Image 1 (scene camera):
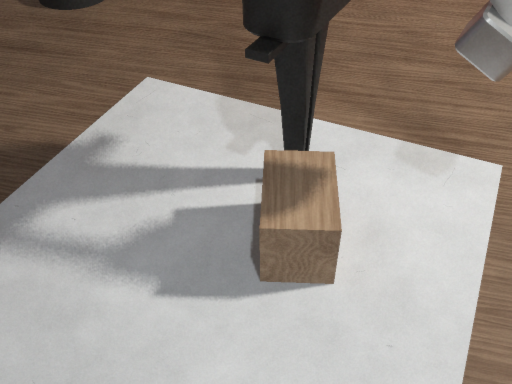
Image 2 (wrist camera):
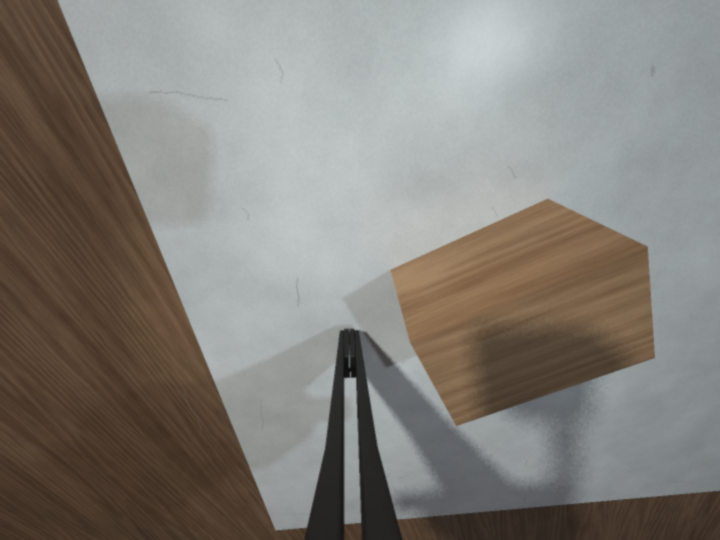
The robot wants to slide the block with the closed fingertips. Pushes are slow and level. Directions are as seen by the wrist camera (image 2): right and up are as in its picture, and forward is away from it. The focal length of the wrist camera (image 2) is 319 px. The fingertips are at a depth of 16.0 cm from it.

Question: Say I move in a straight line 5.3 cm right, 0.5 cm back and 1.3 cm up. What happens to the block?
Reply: It slides, and turns counterclockwise by about 10° (seen from above).

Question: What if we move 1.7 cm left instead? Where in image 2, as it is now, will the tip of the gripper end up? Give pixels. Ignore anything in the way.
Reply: (316, 338)
